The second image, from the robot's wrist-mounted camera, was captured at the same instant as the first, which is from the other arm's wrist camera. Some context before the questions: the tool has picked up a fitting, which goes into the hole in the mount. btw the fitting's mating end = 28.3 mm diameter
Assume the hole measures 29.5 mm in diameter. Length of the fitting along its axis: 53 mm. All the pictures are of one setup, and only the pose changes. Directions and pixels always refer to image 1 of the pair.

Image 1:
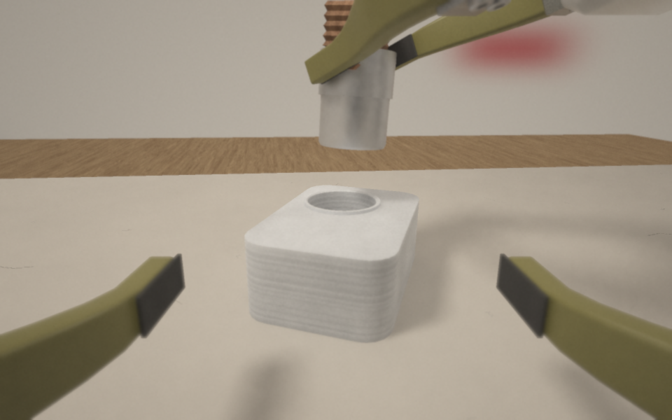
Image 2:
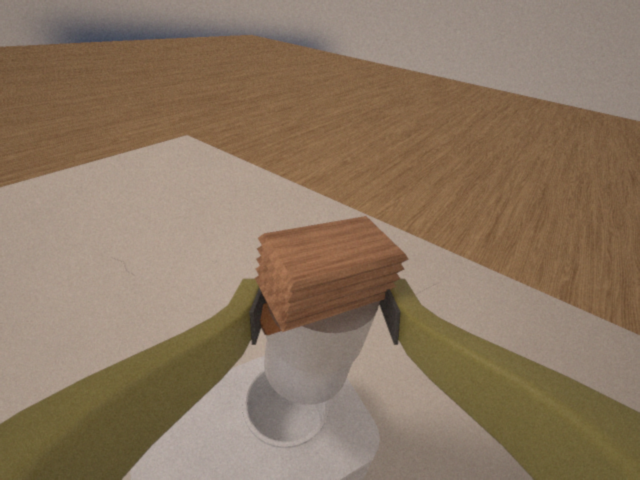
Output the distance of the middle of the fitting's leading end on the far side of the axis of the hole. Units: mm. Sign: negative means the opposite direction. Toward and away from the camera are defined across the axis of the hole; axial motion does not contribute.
4.2
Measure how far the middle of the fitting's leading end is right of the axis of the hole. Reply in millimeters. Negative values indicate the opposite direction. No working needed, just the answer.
3.7
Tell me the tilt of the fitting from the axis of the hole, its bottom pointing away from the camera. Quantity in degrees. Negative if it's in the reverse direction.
-3
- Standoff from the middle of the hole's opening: 22.6 mm

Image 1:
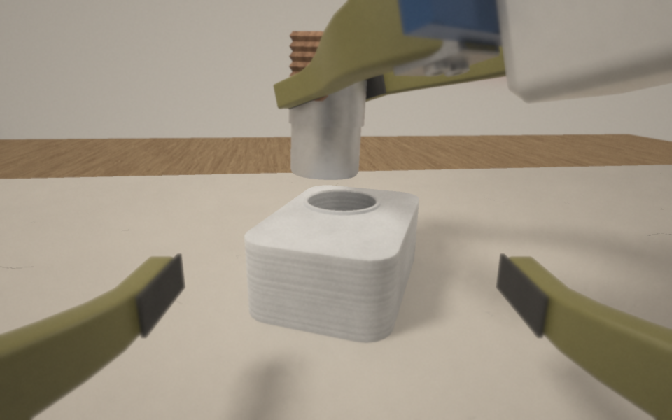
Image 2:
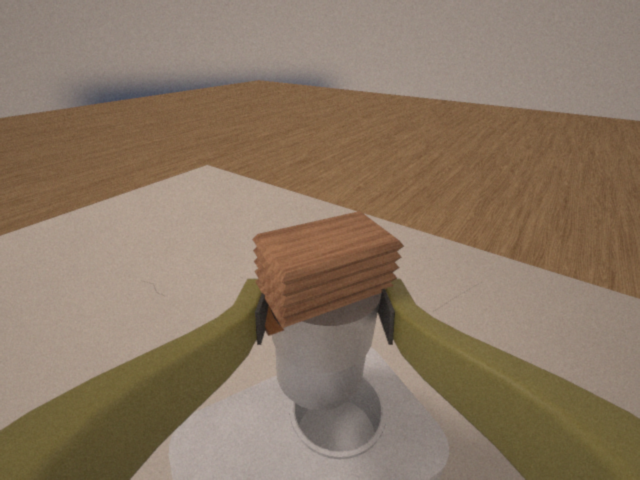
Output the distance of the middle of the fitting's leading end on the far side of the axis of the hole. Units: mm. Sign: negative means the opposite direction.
-1.4
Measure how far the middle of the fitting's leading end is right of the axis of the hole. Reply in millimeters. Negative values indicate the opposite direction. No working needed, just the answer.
-7.5
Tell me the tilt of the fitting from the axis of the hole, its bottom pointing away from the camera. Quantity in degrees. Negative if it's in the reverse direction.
-2
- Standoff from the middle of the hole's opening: 12.1 mm

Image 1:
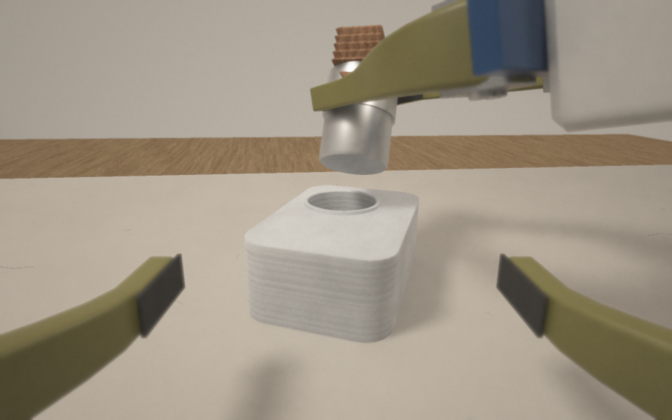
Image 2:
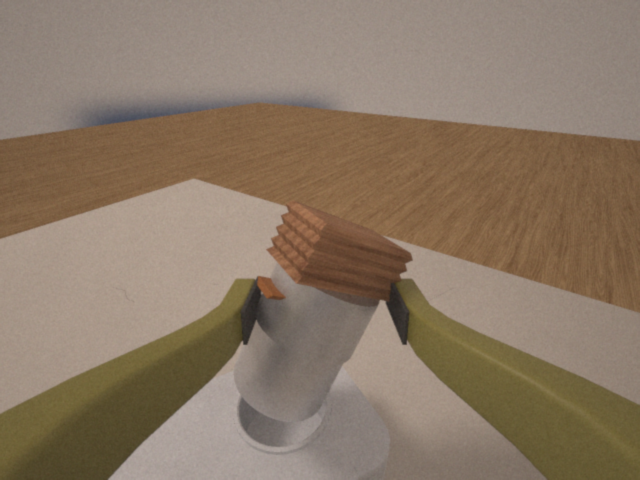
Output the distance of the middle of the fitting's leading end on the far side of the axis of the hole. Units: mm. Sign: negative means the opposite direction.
-4.4
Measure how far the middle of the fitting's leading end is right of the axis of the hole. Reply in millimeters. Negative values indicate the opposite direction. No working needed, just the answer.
4.3
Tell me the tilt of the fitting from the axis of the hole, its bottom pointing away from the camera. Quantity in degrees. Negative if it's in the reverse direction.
-29
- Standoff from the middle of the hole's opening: 16.1 mm

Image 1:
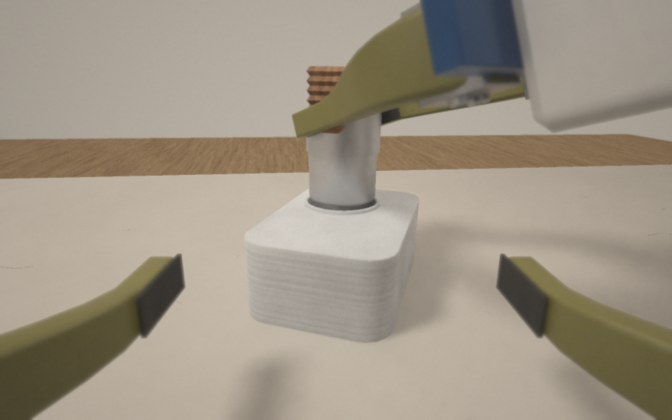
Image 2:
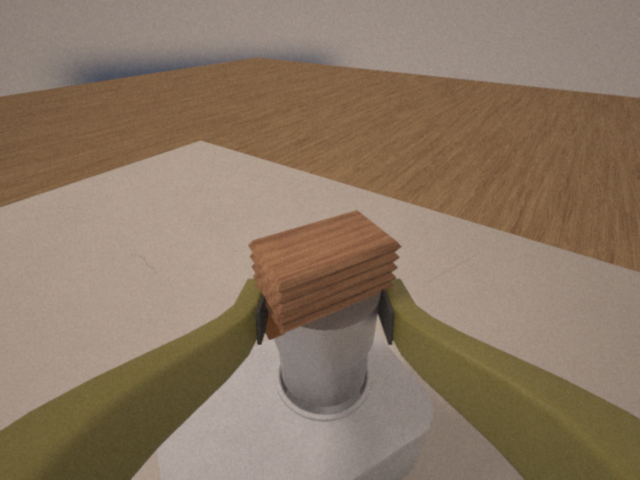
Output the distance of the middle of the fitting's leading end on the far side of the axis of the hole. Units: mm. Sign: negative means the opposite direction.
0.0
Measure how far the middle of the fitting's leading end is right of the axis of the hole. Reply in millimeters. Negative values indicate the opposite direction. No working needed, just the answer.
0.0
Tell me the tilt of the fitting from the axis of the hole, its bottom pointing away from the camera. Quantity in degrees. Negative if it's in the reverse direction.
0
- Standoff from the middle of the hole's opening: 1.2 mm
